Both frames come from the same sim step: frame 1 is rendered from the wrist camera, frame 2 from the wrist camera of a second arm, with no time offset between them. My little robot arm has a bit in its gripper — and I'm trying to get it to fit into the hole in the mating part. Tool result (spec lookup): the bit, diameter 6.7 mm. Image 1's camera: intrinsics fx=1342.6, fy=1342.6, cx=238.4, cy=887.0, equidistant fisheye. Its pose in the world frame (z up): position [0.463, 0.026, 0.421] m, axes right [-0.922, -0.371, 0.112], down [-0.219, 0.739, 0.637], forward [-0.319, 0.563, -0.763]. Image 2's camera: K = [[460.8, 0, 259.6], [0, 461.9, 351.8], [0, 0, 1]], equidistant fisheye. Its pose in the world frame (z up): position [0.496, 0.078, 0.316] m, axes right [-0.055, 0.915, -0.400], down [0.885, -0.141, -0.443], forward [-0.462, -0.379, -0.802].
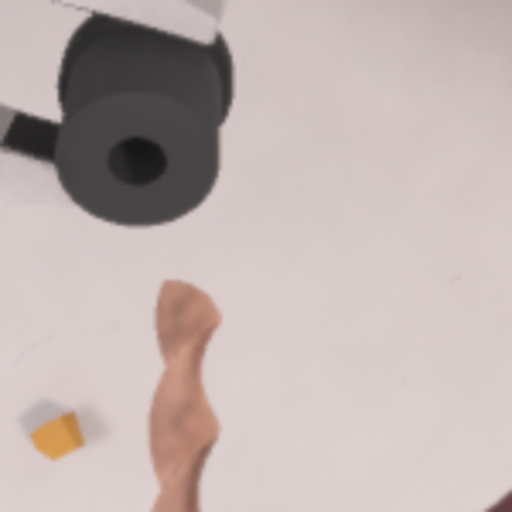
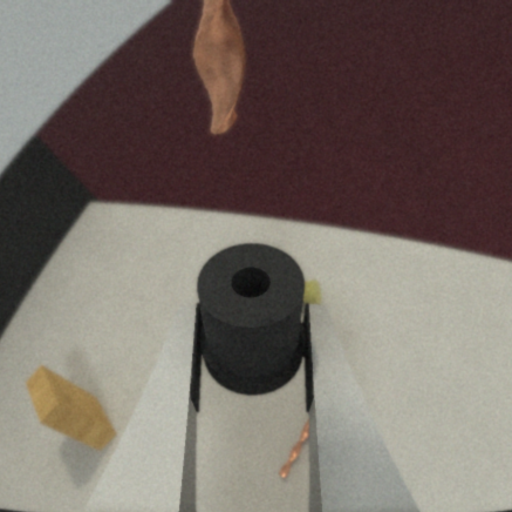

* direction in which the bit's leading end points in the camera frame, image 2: [0.00, 0.50, 0.86]
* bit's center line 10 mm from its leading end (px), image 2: (219, 60)
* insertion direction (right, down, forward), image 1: [0.00, -0.89, 0.46]
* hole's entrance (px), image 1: (137, 161)
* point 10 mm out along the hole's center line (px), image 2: (249, 243)
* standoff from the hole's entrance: 29 mm
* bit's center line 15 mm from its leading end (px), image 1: (186, 391)

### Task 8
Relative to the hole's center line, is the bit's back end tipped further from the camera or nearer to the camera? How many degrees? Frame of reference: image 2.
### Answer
0.0 deg
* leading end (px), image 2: (223, 122)
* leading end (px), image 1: (189, 297)

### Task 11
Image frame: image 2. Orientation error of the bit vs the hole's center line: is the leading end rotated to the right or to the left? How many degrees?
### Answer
0.0 deg

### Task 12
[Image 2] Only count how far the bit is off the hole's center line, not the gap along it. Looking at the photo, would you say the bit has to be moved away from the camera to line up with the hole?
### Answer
No

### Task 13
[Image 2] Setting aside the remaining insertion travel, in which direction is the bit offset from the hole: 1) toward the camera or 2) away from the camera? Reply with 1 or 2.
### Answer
2
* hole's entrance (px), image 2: (250, 282)
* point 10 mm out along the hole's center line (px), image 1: (132, 206)
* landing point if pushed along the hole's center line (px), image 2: (233, 256)
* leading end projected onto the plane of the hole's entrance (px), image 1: (195, 152)
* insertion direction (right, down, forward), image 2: [0.00, 0.50, 0.86]
